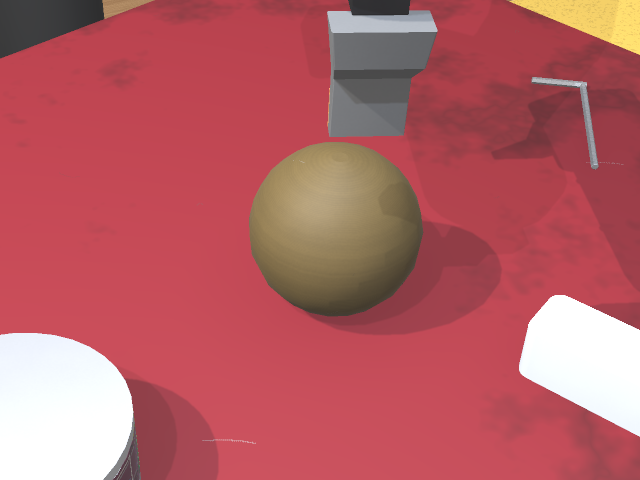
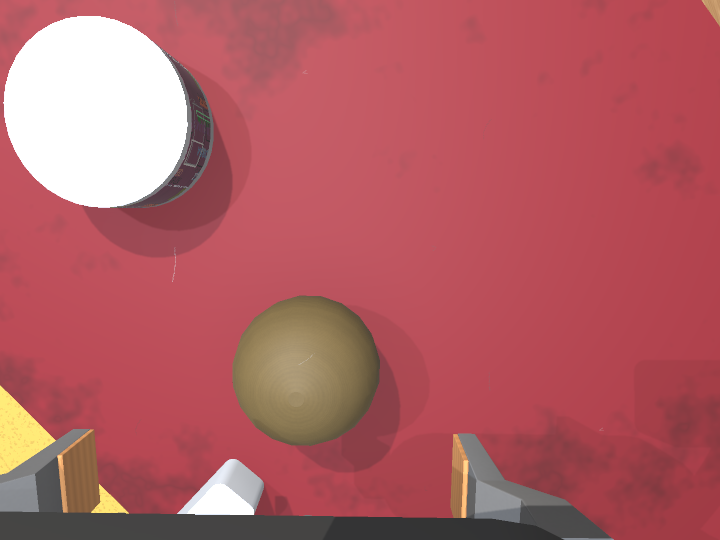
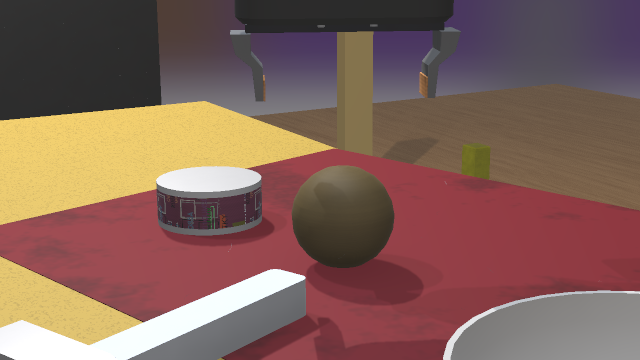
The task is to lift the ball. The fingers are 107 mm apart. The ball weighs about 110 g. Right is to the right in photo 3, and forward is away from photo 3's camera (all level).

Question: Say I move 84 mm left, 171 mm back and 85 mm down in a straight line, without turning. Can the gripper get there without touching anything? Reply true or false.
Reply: true
